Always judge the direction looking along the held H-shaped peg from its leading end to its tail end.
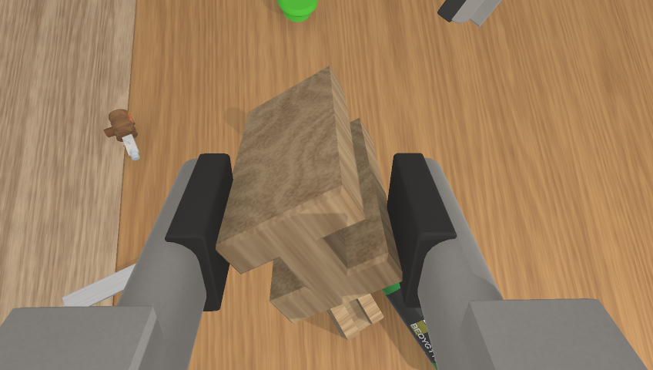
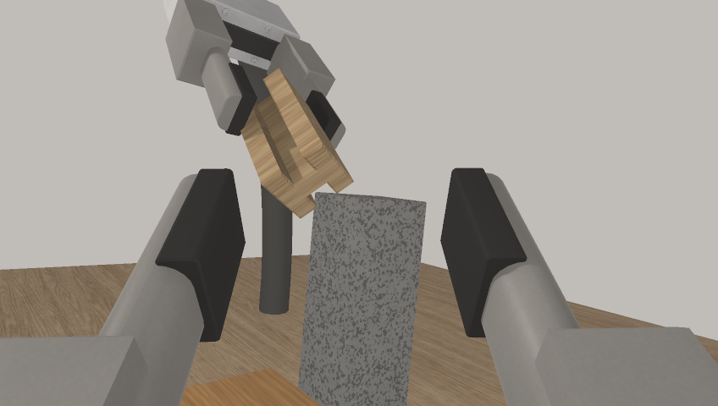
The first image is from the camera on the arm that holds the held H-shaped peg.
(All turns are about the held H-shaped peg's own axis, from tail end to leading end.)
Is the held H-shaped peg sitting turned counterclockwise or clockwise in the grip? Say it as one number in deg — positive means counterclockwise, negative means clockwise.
-31
